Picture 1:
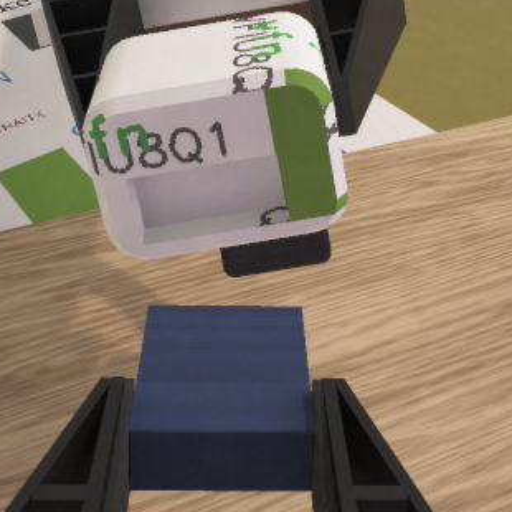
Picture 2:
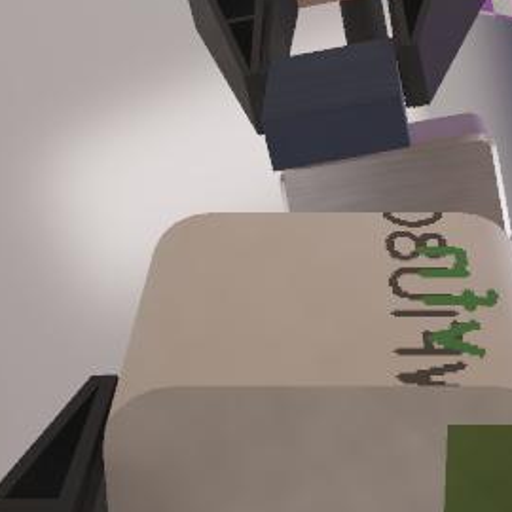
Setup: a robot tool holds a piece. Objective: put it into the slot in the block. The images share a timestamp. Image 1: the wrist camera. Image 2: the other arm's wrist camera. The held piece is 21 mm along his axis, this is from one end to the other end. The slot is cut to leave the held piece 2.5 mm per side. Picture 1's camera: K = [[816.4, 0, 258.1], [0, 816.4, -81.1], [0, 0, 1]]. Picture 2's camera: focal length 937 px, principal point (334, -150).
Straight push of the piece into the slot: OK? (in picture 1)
Not yet. Swing the piece's tail end 2° farther from the camera, pivoting on its leading end. Turn it 11° counterclockwise, as seen from its tail end. Move the piece 3.0 mm left and 1.7 mm closer to the camera. Then guide it straight in.
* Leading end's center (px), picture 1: (224, 331)
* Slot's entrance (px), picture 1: (208, 200)
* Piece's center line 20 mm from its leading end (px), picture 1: (221, 455)
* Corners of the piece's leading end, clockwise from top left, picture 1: (148, 303), (301, 305), (299, 357), (148, 356)
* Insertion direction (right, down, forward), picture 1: [-0.03, -0.27, 0.96]
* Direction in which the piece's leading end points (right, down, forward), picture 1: [-0.02, -0.23, 0.97]
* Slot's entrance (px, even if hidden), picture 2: (315, 281)
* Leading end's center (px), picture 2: (336, 135)
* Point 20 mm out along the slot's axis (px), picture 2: (318, 180)
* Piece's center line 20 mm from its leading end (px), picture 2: (336, 73)
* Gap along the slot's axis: 27.8 mm
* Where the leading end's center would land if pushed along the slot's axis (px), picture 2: (337, 265)
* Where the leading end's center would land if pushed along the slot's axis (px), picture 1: (226, 209)
